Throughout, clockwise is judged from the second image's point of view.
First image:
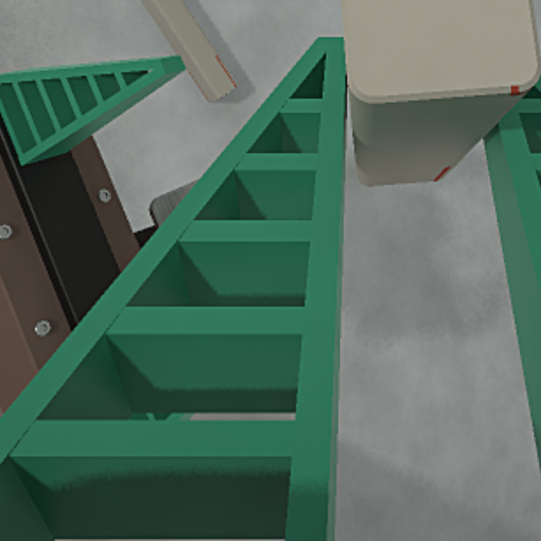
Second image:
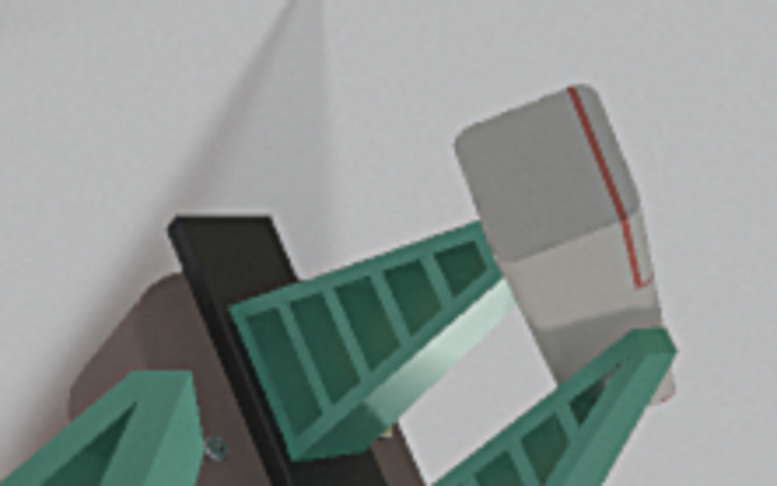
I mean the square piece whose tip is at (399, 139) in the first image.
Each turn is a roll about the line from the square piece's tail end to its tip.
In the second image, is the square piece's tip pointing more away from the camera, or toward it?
toward

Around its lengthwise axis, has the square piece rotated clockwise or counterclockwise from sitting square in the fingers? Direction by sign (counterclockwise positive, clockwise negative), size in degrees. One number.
-5
